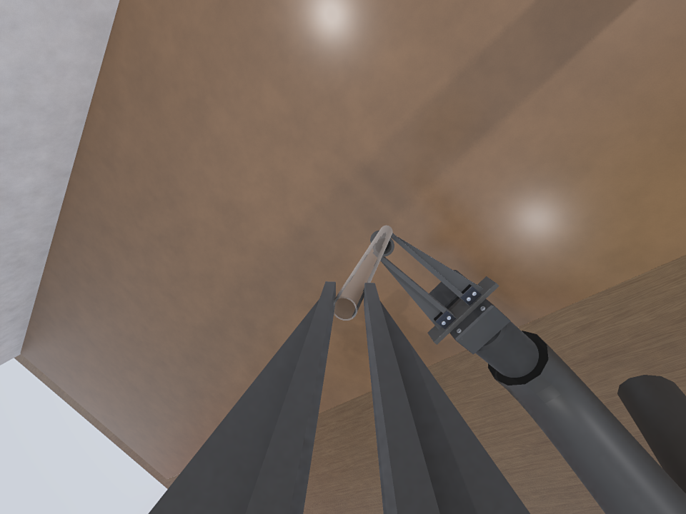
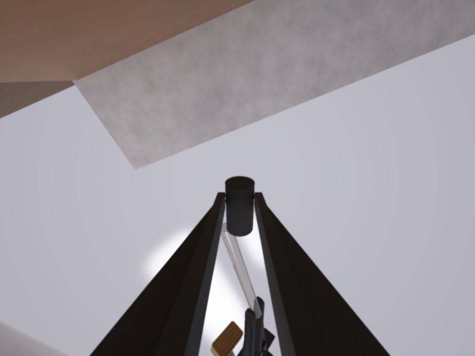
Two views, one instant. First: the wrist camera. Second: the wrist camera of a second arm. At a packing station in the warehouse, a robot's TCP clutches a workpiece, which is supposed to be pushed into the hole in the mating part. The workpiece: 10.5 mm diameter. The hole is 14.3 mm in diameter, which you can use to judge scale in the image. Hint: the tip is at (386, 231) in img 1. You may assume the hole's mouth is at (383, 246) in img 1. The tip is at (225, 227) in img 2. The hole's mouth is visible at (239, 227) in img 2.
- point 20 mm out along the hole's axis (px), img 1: (386, 250)
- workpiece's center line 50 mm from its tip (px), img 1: (377, 247)
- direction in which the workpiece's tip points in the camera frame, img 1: [0.26, -0.30, 0.92]
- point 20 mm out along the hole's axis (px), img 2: (239, 248)
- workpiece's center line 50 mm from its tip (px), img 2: (239, 266)
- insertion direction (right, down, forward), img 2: [-0.01, -0.90, -0.43]
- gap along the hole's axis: 6.5 mm
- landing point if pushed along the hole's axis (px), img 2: (224, 220)
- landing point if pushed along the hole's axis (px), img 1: (385, 230)
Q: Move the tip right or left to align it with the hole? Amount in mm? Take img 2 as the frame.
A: right, 10.9 mm
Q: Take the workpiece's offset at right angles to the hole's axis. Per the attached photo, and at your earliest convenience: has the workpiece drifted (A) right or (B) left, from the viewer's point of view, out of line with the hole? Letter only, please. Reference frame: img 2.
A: B
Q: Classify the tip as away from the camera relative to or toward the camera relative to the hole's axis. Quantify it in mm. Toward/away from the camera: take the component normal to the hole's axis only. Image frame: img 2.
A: away, 8.7 mm
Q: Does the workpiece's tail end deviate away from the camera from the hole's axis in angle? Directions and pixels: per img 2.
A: yes
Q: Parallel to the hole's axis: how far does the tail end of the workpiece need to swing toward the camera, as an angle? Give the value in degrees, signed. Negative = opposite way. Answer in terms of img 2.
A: 6
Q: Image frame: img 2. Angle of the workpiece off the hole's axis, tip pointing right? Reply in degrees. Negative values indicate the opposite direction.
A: -13
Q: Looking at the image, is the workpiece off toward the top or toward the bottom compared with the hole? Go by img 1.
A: It's off toward the top of the image.
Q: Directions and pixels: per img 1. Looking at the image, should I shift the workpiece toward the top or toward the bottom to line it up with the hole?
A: Shift it toward the bottom of the image.
